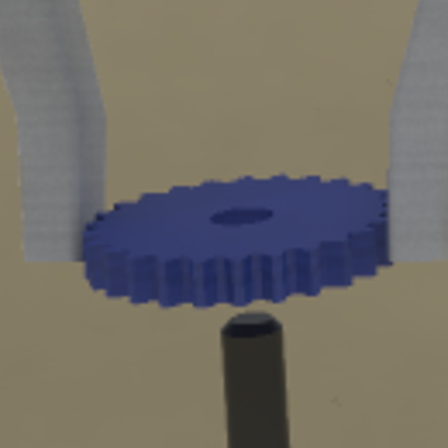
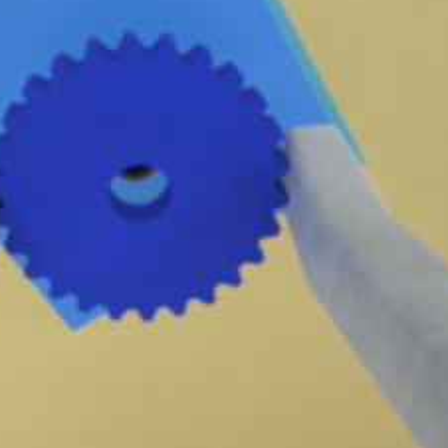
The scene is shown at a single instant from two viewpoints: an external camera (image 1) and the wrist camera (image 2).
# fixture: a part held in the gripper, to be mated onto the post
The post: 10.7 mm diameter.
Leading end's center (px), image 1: (244, 261)
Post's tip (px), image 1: (251, 318)
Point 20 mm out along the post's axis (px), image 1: (244, 205)
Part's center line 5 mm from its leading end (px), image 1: (242, 233)
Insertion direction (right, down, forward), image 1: [0.04, 0.99, 0.14]
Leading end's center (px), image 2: (138, 177)
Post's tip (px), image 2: (134, 159)
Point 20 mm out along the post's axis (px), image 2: (137, 198)
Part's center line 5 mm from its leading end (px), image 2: (139, 187)
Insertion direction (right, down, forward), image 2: [-0.03, -0.43, 0.90]
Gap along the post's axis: 0.0101 m
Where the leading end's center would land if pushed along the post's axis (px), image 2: (136, 158)
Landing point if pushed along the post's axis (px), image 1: (248, 318)
